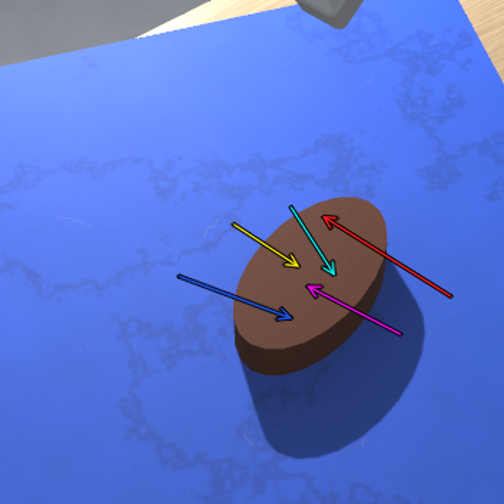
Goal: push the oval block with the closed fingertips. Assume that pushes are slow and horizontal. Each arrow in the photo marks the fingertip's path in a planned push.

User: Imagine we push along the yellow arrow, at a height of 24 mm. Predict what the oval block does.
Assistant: It slides along with almost no turn.

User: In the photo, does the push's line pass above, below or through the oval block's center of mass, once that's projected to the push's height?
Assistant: Through it

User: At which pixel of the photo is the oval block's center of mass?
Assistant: [311, 283]
